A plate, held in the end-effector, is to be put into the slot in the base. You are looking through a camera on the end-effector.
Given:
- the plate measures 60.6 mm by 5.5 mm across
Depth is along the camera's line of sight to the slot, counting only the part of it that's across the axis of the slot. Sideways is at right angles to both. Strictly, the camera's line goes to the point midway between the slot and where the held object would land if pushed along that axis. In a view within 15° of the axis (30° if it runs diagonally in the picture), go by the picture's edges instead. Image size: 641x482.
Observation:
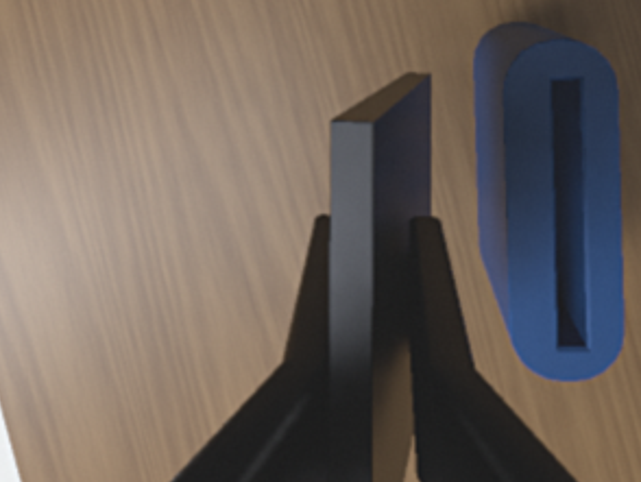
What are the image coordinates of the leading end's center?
(419, 209)

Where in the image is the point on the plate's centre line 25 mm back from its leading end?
(403, 246)

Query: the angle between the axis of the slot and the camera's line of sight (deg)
24

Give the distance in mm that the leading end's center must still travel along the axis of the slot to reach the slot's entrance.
5.8 mm

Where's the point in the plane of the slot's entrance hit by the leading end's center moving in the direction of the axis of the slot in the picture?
(417, 200)

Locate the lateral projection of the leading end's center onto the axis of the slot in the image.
(577, 224)

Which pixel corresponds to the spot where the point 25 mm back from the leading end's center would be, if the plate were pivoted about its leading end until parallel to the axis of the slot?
(427, 257)

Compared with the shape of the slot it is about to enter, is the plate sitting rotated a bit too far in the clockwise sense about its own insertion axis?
Yes

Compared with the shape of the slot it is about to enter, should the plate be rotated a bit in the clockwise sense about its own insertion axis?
No

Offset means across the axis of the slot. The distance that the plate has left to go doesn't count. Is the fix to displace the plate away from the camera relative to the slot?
Yes

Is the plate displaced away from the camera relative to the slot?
No

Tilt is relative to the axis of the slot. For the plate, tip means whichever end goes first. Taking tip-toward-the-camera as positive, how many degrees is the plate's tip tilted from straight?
-8 degrees

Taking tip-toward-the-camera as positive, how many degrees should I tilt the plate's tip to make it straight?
8 degrees
